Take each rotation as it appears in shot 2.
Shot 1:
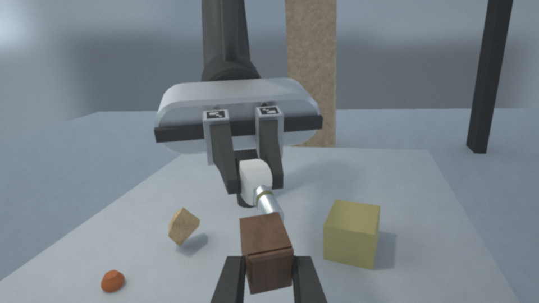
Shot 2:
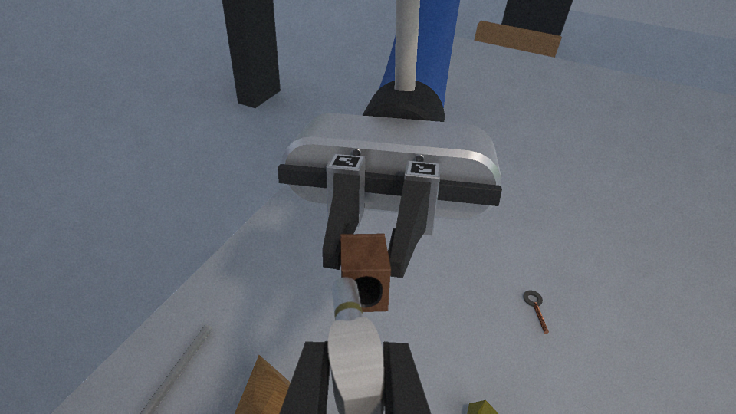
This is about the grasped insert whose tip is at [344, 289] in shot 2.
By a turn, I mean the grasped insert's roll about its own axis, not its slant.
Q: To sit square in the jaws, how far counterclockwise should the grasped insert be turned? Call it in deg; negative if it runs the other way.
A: -4
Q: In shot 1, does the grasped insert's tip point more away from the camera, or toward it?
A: Toward
